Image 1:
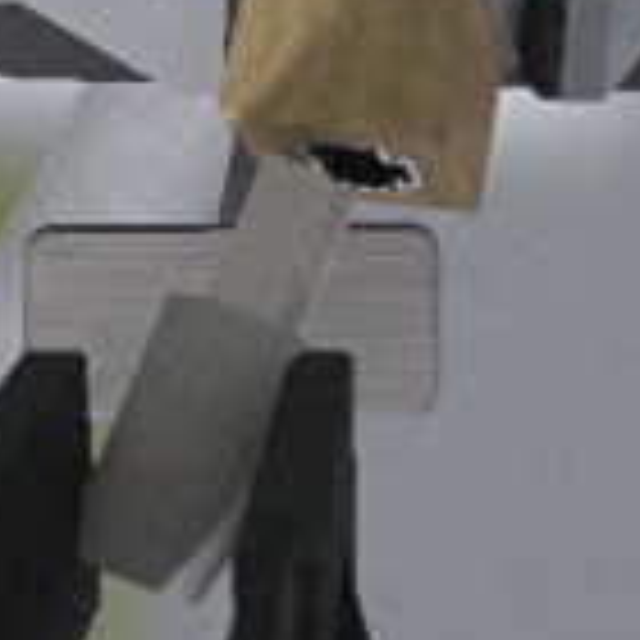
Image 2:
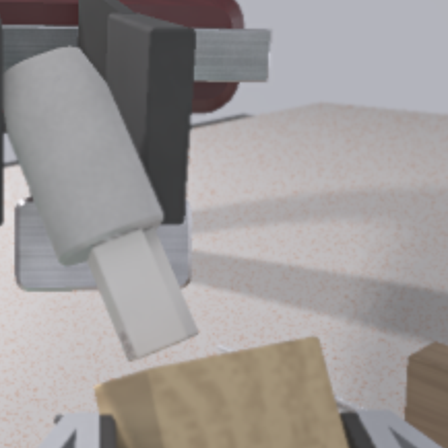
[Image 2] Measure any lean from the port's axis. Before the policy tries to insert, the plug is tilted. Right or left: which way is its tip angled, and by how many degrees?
Right, 10 degrees

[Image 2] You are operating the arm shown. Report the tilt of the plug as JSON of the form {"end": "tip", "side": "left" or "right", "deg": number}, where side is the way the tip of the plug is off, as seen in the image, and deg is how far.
{"end": "tip", "side": "right", "deg": 10}

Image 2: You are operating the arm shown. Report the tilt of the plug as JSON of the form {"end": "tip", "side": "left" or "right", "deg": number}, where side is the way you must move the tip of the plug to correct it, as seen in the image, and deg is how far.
{"end": "tip", "side": "left", "deg": 10}

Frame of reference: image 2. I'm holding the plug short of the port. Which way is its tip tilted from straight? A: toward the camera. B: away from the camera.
B

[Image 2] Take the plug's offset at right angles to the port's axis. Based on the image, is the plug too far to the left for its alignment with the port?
Yes
